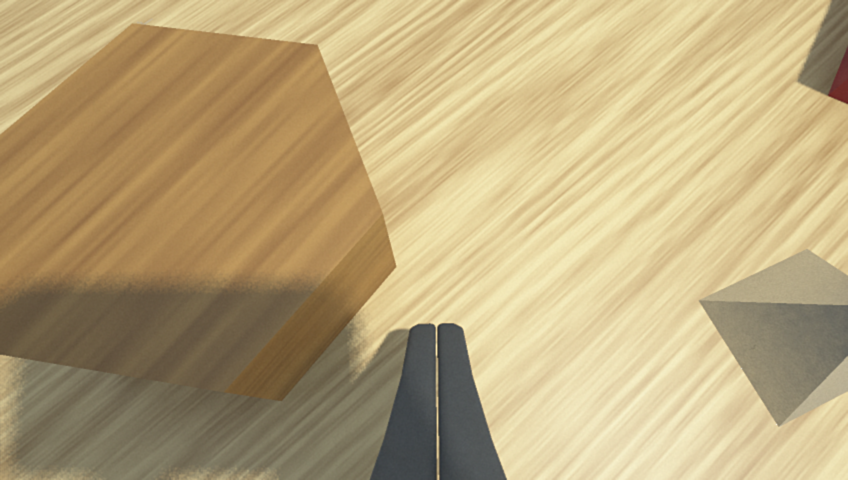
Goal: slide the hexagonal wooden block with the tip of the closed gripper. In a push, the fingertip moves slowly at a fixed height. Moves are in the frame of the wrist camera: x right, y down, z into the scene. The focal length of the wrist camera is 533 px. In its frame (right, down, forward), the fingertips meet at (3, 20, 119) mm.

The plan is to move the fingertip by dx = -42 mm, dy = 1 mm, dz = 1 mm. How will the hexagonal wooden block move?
It slides, and turns clockwise by about 20° (seen from above).

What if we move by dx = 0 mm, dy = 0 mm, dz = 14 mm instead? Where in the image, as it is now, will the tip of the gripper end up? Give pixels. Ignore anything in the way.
(435, 320)

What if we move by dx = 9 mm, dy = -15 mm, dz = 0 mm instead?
(477, 262)

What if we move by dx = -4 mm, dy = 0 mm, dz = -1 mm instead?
(417, 330)

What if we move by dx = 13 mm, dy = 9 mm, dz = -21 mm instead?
(511, 398)

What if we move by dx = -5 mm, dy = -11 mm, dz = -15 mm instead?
(410, 285)
